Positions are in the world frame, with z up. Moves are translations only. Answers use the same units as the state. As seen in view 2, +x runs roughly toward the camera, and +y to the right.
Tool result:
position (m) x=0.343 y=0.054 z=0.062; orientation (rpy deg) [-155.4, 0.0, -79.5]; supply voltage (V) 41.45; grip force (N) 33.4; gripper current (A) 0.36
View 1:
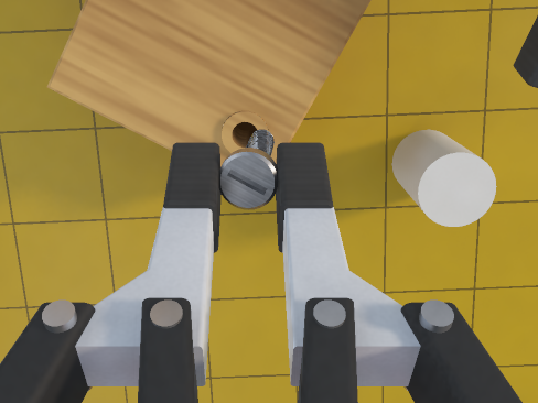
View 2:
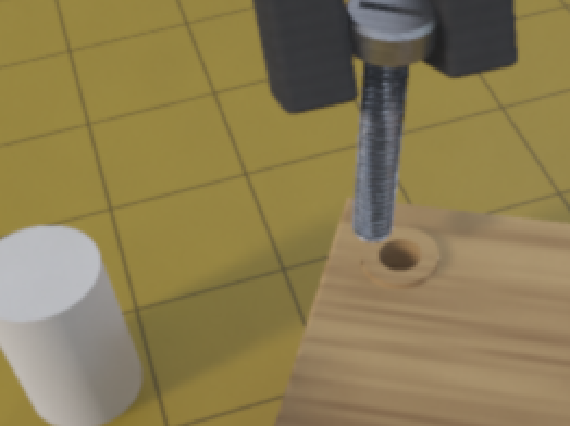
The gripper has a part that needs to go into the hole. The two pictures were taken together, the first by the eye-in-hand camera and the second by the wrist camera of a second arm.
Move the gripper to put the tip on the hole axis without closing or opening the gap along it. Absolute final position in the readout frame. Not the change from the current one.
x=0.342 y=0.058 z=0.062
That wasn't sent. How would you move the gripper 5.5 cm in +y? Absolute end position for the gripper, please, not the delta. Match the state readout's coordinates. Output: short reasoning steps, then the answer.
Now at x=0.343 y=0.054 z=0.062
Move by x=0.000 y=0.055 z=0.000
x: 0.343 + 0.000 = 0.343
y: 0.054 + 0.055 = 0.109
z: 0.062 + 0.000 = 0.062
Answer: x=0.343 y=0.109 z=0.062
